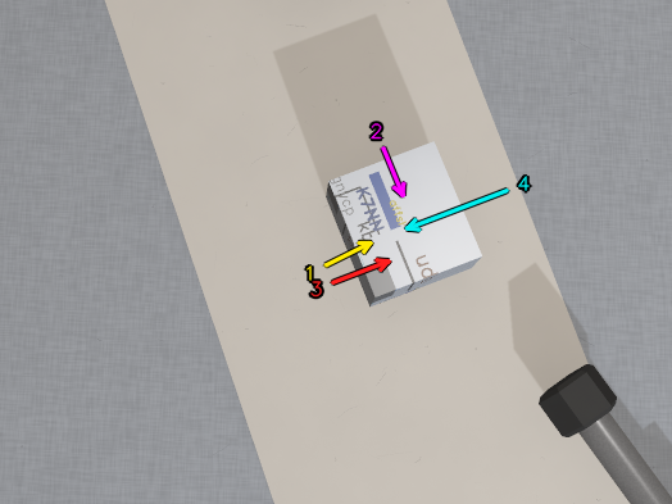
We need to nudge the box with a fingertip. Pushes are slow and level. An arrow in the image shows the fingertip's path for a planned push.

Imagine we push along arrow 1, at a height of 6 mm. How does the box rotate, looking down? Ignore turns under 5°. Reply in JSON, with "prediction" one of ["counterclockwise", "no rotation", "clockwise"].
{"prediction": "no rotation"}

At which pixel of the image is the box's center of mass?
(401, 225)

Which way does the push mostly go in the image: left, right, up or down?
right
